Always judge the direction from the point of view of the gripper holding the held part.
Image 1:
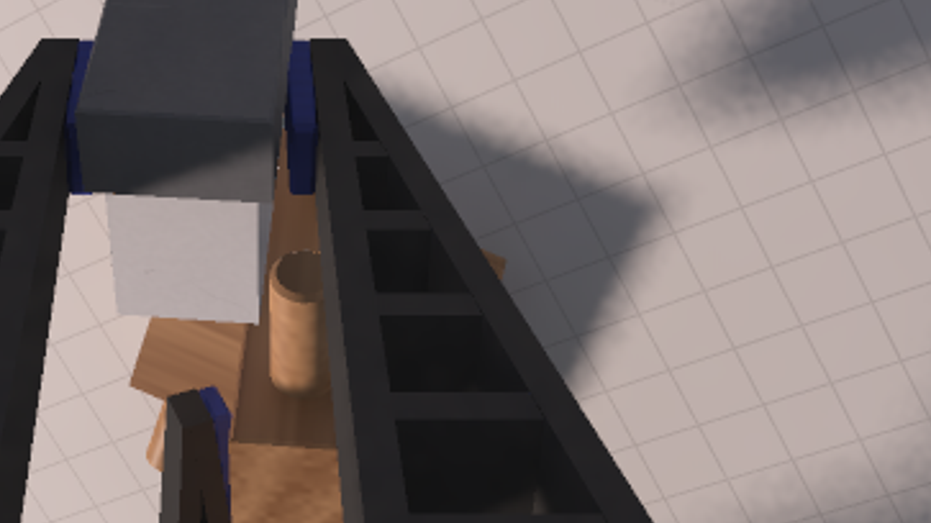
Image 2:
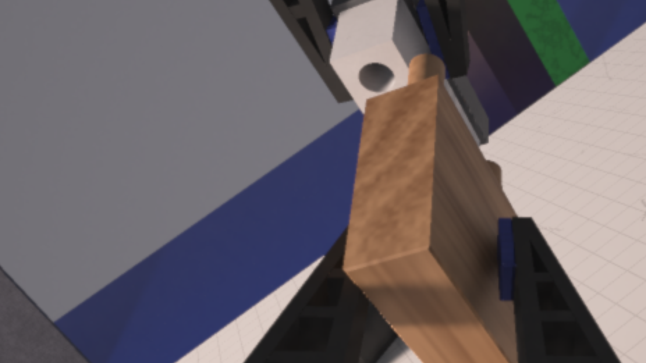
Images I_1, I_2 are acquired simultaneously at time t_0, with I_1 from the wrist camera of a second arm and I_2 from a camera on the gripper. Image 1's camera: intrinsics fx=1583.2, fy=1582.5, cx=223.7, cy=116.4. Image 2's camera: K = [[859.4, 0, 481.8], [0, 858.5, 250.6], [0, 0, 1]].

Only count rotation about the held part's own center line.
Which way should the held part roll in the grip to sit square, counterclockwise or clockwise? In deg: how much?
clockwise, 24.5 deg
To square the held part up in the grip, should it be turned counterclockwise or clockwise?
clockwise
